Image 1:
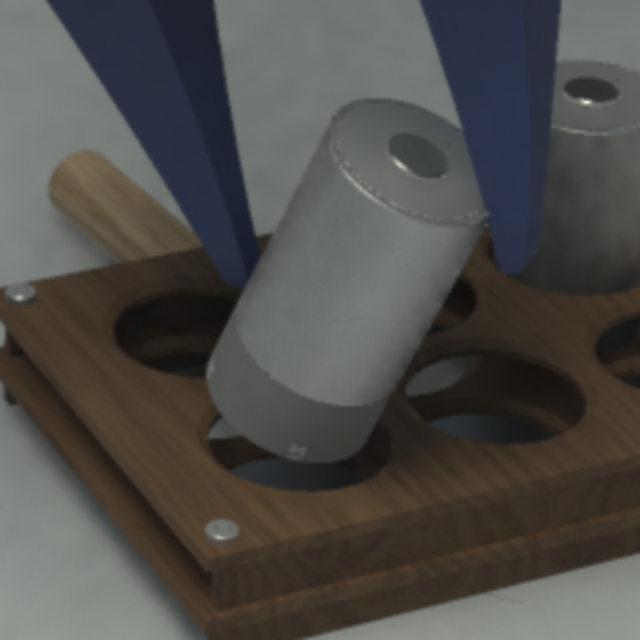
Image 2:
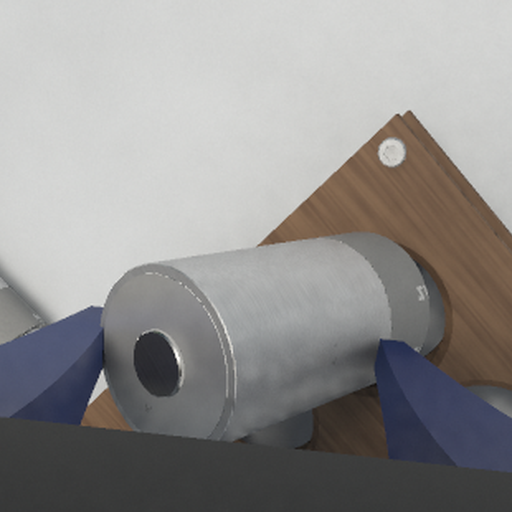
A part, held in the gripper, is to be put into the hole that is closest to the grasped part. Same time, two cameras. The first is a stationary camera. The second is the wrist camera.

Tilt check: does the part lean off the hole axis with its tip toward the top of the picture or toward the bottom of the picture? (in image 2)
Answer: down
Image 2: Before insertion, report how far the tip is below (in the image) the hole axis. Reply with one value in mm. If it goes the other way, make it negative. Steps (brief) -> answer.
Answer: Tip at (364, 307), hole at (368, 320)
Gap along the axis ≈ 11.2 mm
Pushed straight in, it lands at (375, 294)
Its miss has a component of 26.4 px toward the top of the picture
Scale that way ≈ 4.1 px/mm
Offset = 26.4 / 4.1 = 6.4 mm
Answer: -6.4
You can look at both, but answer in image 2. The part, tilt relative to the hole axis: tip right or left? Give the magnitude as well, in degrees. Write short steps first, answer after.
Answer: Tip at (364, 307)
50 mm back along its center line: (207, 350)
If it were straight, that would be at (296, 387)
The difference has a component of 96.4 px left
At about 5.49 px/mm, that's 96.4 / 5.49 = 17.6 mm
Its back end leans asin(17.6 / 50) = 21° that way, so its tip points right
Answer: 21 degrees right
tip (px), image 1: (288, 399)
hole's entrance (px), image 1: (300, 434)
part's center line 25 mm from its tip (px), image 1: (338, 305)
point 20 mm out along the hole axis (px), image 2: (348, 346)
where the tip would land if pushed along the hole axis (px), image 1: (284, 450)
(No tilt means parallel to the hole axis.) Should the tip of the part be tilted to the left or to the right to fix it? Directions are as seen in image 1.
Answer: The tip should be tilted to the right.
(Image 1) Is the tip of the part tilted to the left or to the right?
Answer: The tip is tilted to the left.
